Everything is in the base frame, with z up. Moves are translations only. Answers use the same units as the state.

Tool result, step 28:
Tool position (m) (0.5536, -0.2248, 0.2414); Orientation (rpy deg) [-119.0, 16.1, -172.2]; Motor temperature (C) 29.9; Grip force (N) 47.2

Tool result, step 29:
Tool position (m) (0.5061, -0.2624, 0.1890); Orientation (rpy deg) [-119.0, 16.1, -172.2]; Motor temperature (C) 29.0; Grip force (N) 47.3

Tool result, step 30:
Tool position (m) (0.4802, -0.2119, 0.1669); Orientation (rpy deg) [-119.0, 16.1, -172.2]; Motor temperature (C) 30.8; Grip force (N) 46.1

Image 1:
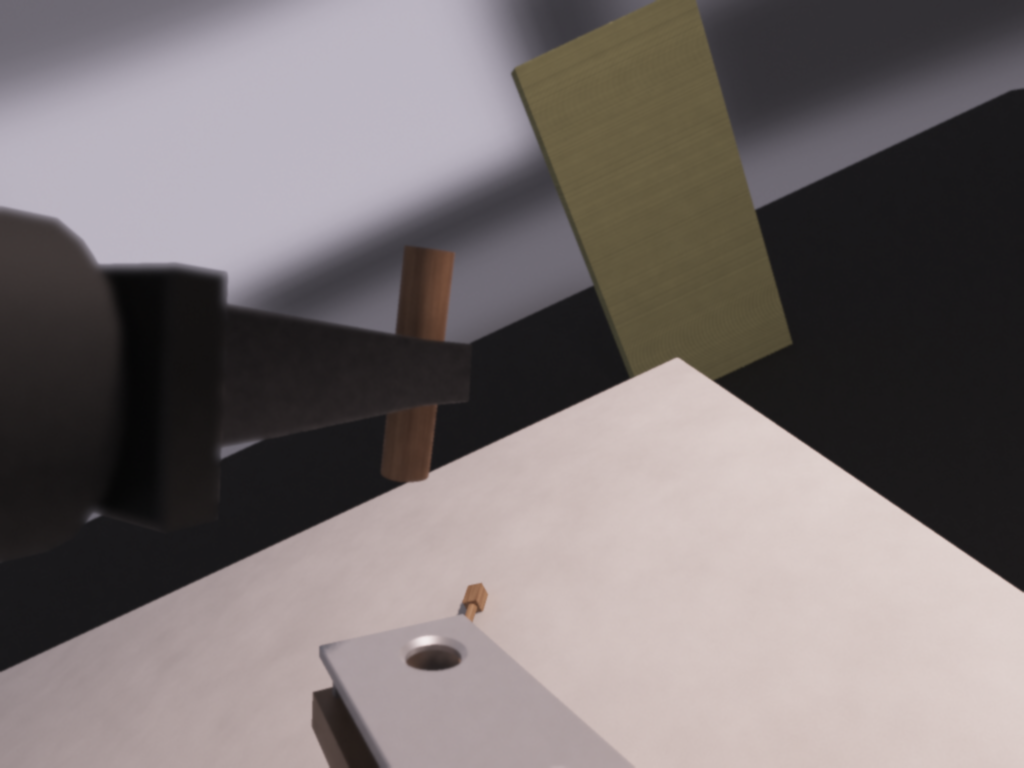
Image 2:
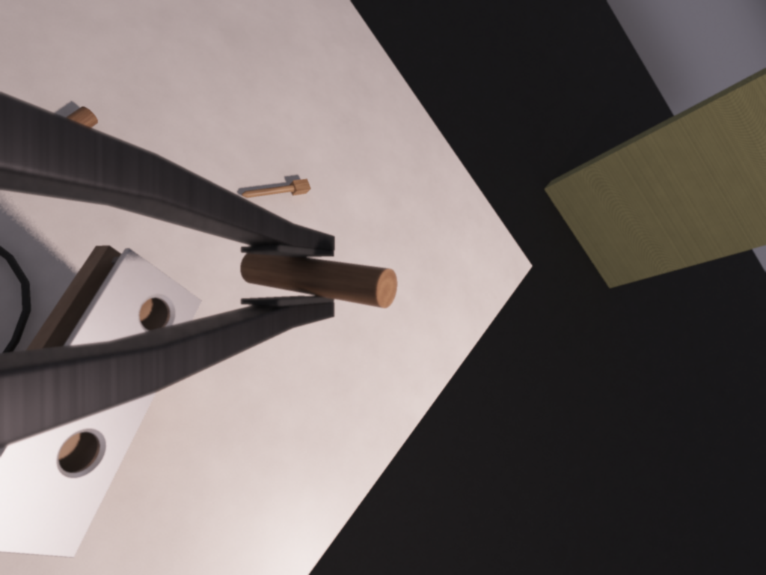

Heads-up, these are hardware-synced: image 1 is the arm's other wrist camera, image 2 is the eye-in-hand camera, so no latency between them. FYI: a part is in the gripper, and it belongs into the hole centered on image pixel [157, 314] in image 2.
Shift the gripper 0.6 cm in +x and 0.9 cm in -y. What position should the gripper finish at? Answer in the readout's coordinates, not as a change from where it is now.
(0.4862, -0.2209, 0.1669)
